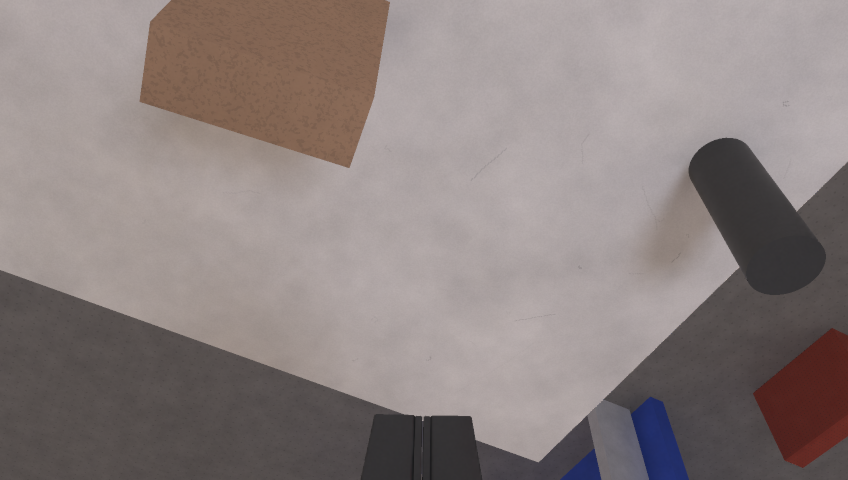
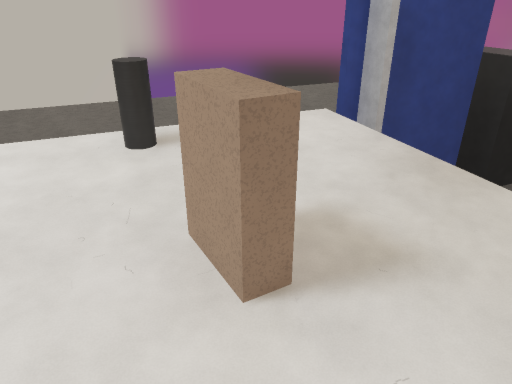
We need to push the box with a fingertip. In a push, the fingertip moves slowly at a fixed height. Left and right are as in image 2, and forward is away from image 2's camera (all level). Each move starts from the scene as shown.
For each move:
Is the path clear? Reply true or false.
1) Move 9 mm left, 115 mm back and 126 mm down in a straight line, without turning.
true
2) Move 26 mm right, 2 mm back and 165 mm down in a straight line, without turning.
false
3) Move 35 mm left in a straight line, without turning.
true
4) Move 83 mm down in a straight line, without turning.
true
